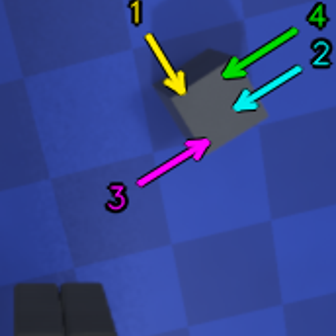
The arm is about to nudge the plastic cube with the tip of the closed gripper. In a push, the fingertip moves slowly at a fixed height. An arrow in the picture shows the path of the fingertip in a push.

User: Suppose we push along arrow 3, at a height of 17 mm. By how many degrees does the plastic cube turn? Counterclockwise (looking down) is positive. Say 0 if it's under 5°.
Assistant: 36
